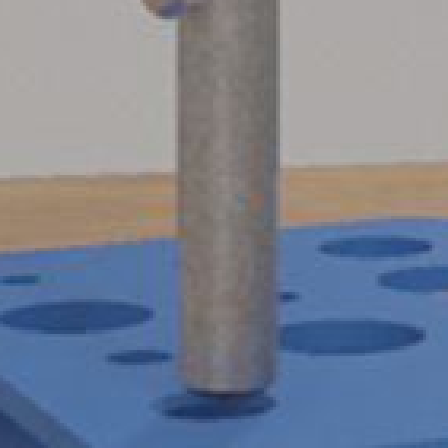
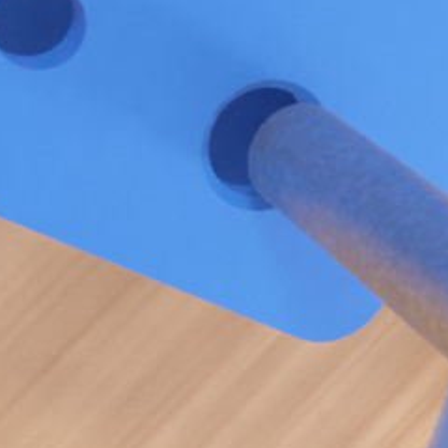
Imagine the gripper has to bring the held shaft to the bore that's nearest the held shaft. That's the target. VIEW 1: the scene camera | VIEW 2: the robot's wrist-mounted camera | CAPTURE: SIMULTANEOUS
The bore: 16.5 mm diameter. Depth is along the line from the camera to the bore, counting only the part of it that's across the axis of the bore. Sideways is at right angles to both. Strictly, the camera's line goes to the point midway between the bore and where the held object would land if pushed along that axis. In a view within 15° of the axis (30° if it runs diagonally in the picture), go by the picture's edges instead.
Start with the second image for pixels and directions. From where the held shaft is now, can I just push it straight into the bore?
No. Shift the held shaft 1.9 mm down in the image and 1.9 mm toward the camera. Then guide it straight in.
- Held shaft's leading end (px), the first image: (226, 390)
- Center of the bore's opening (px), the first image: (213, 404)
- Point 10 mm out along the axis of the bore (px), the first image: (211, 340)
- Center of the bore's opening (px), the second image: (267, 146)
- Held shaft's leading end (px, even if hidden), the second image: (292, 151)
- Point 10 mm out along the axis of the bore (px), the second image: (297, 173)
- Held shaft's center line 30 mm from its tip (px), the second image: (399, 235)
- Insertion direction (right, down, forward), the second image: [-0.53, -0.47, 0.71]
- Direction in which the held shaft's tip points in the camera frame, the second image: [-0.55, -0.46, 0.70]
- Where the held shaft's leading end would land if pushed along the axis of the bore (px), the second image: (284, 144)
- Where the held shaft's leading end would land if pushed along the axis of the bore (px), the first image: (227, 406)
